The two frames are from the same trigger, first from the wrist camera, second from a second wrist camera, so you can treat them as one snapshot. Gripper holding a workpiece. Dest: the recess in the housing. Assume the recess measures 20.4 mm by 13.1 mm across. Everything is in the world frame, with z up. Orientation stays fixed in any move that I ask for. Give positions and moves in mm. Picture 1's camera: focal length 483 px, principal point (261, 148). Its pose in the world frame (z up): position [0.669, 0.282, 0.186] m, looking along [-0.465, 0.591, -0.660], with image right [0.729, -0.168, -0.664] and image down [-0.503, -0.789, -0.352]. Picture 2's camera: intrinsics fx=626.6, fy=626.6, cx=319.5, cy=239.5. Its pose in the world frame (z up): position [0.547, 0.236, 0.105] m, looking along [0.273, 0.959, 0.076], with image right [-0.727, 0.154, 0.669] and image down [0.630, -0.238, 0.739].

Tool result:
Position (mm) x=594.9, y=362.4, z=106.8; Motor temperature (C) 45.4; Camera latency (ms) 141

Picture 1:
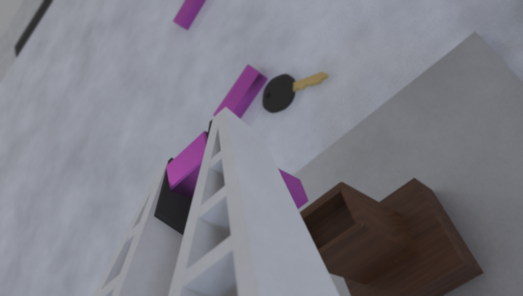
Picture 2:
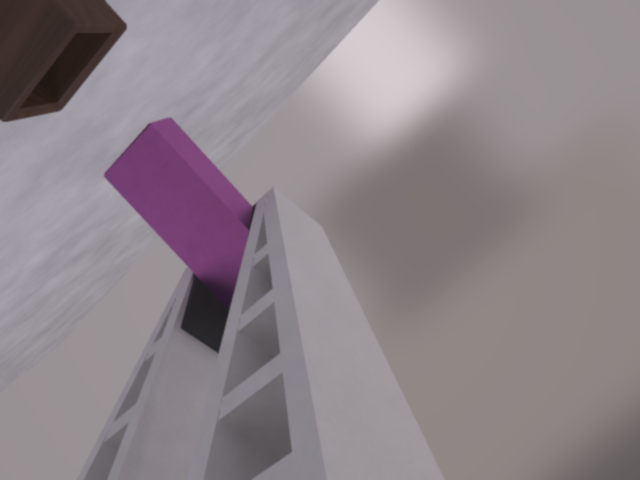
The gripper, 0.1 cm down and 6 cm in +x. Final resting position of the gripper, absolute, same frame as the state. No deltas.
x=654.9, y=362.4, z=105.8
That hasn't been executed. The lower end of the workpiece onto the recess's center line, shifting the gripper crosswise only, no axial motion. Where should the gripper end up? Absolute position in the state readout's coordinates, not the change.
x=594.9, y=361.3, z=106.8
